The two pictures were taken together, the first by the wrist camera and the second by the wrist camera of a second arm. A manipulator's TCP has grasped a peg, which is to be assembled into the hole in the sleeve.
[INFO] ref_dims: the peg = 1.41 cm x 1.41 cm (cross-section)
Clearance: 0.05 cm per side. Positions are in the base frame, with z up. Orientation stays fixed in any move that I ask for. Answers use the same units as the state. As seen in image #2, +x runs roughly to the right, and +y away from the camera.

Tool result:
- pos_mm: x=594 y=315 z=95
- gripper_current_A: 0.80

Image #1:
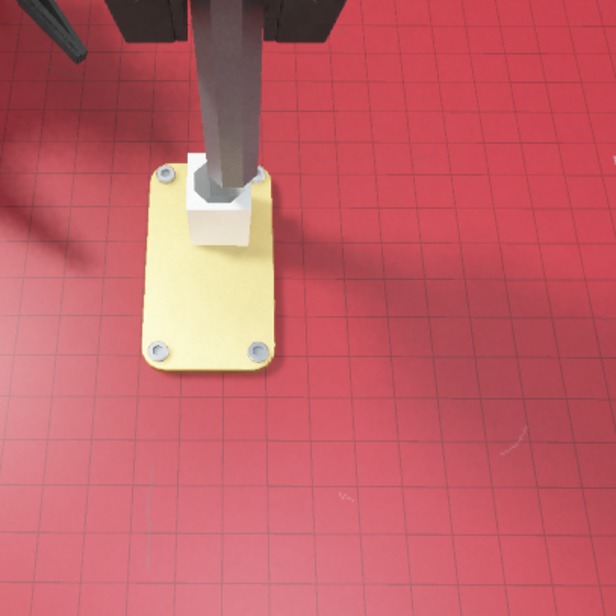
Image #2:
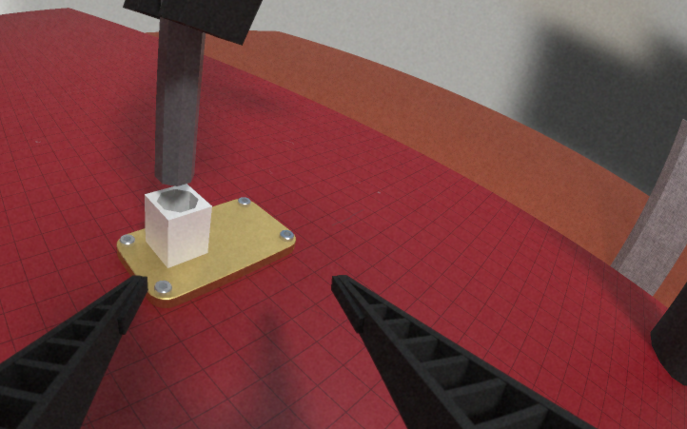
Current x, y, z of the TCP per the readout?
x=594 y=315 z=95
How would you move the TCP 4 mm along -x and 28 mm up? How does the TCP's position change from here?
x=-4 y=0 z=28
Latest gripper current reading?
0.80 A
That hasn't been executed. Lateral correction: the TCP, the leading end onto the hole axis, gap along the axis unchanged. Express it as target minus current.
x=2 y=-4 z=0
